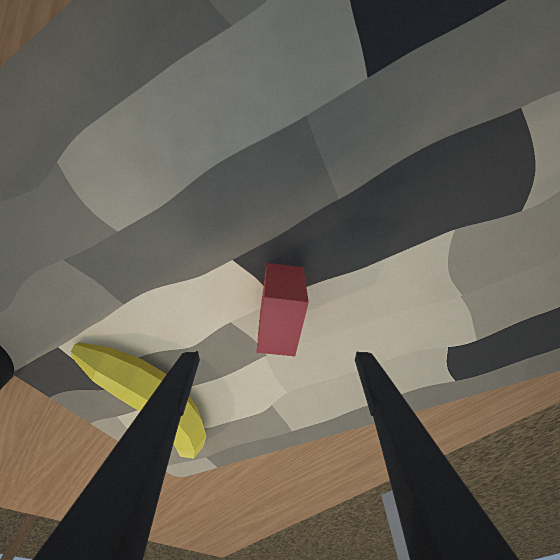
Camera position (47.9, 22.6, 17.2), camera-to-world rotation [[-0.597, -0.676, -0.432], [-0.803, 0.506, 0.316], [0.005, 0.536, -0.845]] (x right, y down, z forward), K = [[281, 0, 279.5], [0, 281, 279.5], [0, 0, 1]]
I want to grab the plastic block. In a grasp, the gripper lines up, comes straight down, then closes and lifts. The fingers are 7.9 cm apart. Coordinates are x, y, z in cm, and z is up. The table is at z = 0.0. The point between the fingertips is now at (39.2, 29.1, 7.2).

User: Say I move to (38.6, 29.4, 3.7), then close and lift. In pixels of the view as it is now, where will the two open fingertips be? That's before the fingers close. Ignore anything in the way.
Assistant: (216, 319) and (342, 320)

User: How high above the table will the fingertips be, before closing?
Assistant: 3.7 cm

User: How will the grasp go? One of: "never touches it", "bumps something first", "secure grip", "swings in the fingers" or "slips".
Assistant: secure grip

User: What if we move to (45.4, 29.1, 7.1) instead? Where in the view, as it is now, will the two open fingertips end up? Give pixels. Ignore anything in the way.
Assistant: (93, 268) and (283, 269)

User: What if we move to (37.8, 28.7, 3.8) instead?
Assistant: (232, 322) and (358, 323)
